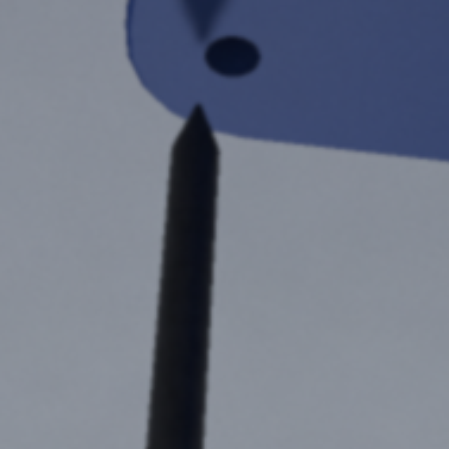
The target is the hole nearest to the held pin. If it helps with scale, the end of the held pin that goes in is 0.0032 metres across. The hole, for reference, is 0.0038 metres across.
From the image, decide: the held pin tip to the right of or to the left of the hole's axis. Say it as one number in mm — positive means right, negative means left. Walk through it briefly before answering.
Tip at [198, 105], hole at [232, 56]
Gap along the axis ≈ 3.5 mm
Pushed straight in, it lands at [200, 69]
Its miss has a component of 32.1 px left
Scale that way ≈ 14.81 px/mm
Offset = 32.1 / 14.81 = 2.2 mm
Answer: -2.2

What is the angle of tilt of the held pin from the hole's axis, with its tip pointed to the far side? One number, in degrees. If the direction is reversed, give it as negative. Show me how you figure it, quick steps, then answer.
If it were straight, the held pin would be seen about 44° from end-on
It's seen about 38° from end-on
Its tail end leans 44 - 38 = 6° to the near side, so its tip points to the far side
Answer: 6

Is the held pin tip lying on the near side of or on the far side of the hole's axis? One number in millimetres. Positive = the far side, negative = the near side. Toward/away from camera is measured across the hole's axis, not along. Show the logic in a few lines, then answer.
Tip at [198, 105], hole at [232, 56]
Gap along the axis ≈ 3.5 mm
Pushed straight in, it lands at [200, 69]
Its miss has a component of 14.3 px to the far side
Scale that way ≈ 10.86 px/mm
Offset = 14.3 / 10.86 = 1.3 mm
Answer: 1.3

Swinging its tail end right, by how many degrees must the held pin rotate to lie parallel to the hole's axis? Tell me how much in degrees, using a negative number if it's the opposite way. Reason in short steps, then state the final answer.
Tip at [198, 105]
20 mm back along its center line: [184, 315]
If it were straight, that would be at [189, 340]
The difference has a component of 5.8 px left
At about 16.85 px/mm, that's 5.8 / 16.85 = 0.3 mm
Its tail end leans asin(0.3 / 20) = 1° that way, so its tip points right
Answer: 1
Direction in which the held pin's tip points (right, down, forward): [0.01, -0.68, 0.73]
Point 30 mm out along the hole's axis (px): [224, 416]
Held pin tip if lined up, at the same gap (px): [231, 92]
